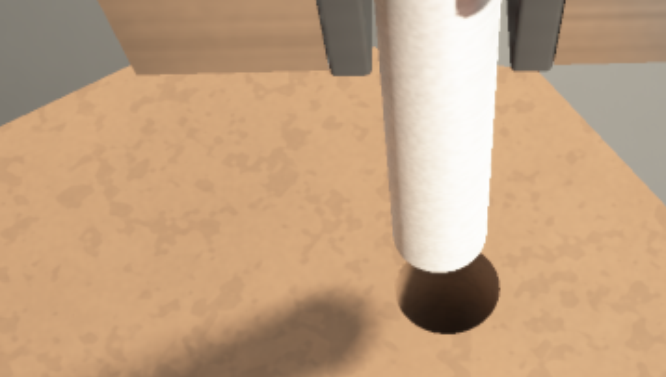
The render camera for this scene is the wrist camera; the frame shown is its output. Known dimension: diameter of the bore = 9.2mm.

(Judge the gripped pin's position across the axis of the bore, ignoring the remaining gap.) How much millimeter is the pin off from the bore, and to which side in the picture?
1 mm to the left
